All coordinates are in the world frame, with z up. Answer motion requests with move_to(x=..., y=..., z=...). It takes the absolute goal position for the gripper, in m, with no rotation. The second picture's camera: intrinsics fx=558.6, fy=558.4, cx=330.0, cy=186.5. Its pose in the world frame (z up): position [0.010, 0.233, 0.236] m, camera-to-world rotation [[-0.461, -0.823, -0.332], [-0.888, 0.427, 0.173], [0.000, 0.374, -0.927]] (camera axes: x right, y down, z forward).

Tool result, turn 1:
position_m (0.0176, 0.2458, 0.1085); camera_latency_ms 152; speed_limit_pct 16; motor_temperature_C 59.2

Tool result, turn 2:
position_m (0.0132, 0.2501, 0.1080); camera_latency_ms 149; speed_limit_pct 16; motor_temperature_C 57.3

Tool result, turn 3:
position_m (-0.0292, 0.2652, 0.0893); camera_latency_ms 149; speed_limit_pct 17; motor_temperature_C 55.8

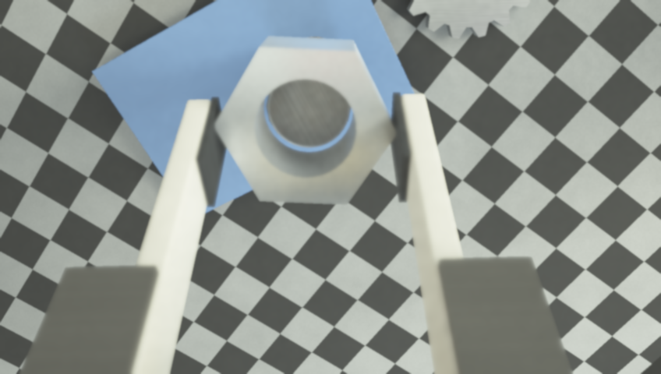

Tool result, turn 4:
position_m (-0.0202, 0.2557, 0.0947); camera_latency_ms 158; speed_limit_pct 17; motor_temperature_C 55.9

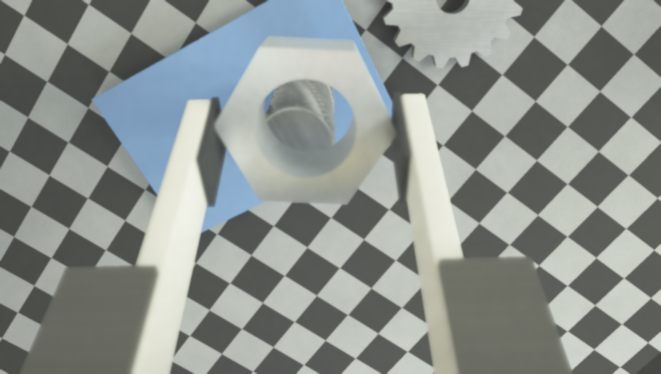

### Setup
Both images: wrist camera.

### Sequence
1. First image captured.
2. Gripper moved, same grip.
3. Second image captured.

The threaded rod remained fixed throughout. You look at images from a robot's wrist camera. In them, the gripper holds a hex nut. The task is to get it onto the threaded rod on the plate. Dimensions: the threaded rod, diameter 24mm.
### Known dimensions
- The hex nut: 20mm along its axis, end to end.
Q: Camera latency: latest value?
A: 158 ms
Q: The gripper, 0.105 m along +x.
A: move_to(x=0.0848, y=0.2557, z=0.0947)
